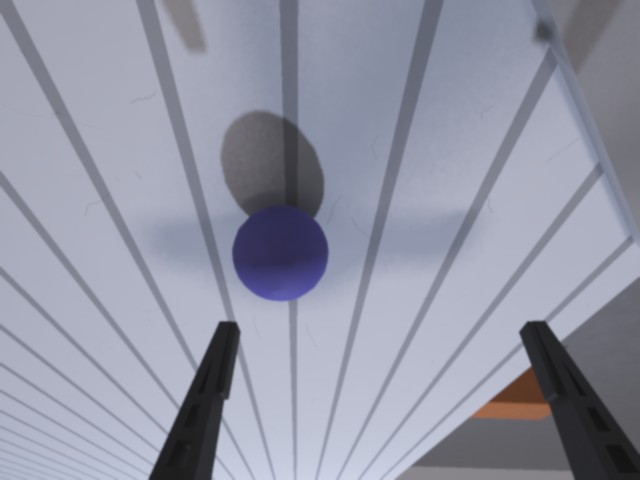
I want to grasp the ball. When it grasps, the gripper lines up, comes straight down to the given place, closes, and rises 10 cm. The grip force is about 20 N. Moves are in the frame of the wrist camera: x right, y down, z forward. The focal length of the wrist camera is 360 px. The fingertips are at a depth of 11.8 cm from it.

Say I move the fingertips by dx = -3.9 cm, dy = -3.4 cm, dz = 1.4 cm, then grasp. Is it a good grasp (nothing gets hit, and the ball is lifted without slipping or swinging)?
No

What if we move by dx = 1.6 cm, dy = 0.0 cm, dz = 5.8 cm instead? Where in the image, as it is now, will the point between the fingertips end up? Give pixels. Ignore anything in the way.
(391, 297)

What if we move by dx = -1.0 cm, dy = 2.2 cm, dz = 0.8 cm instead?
(344, 381)

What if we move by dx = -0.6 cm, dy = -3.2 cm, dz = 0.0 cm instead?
(360, 228)

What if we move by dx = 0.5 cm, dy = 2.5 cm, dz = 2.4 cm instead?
(380, 374)
